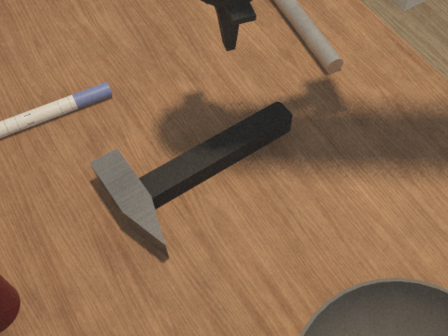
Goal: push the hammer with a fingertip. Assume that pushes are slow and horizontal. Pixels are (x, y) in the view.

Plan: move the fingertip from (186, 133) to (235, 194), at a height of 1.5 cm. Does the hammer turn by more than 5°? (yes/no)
yes
